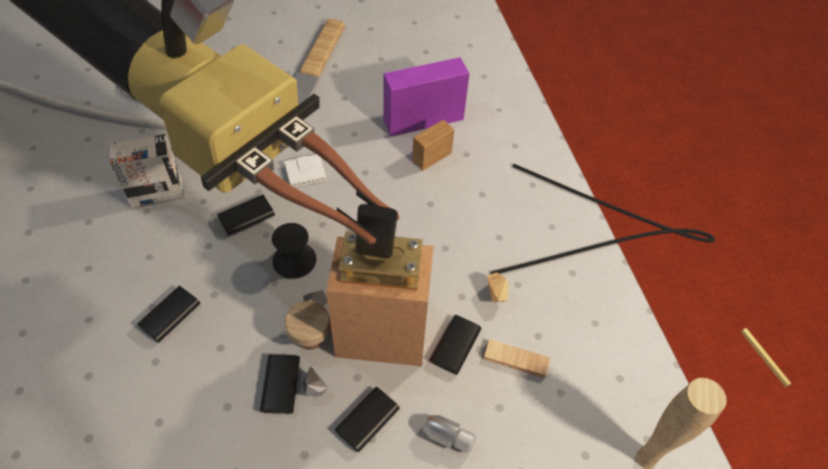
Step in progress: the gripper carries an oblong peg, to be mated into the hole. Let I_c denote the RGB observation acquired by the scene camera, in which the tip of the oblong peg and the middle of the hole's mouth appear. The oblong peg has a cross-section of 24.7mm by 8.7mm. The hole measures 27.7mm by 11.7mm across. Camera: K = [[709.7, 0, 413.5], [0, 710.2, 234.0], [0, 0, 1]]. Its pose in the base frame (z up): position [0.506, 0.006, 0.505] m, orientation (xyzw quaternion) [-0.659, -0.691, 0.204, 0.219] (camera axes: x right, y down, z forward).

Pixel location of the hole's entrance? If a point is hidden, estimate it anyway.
(383, 252)
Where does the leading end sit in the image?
(373, 250)
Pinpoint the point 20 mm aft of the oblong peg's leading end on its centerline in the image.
(375, 233)
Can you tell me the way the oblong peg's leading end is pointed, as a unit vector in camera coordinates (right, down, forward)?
[-0.10, 0.56, 0.82]
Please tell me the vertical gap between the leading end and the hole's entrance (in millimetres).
1.0 mm
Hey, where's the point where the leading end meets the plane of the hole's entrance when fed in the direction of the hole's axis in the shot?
(373, 251)
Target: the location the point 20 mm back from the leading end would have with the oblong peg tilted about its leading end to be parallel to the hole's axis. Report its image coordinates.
(373, 233)
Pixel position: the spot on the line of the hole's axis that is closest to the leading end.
(383, 252)
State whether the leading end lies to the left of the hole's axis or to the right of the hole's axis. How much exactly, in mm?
Left, 6.3 mm
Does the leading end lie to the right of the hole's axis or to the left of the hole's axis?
Left
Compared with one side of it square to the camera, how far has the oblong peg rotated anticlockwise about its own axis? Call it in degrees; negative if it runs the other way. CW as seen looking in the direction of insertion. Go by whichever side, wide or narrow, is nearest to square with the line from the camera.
-5
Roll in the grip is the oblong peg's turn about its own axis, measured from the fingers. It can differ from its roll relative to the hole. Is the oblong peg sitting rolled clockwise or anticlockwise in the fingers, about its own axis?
Anticlockwise
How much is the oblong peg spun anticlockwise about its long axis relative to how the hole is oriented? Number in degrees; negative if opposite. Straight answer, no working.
-2
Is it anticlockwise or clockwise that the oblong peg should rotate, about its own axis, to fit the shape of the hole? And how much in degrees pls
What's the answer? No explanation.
Anticlockwise, 2 deg
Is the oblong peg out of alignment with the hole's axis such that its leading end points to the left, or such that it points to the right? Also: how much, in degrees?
Left, 4 deg
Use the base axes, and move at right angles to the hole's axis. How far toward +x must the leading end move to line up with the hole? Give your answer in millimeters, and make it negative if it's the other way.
0.5
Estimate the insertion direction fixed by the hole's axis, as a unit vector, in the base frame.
[0.00, 0.00, -1.00]
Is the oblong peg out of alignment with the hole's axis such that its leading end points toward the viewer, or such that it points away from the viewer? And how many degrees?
Away, 1 deg
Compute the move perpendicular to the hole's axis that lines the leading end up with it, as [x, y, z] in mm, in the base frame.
[0.5, 6.4, 0.0]
